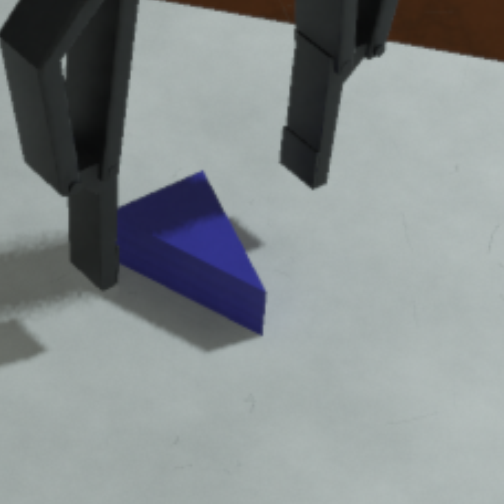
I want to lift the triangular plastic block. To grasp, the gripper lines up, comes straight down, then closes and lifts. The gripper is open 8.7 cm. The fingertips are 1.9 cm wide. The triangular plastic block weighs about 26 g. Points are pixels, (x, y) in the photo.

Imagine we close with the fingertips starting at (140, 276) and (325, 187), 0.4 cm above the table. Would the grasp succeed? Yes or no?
Yes
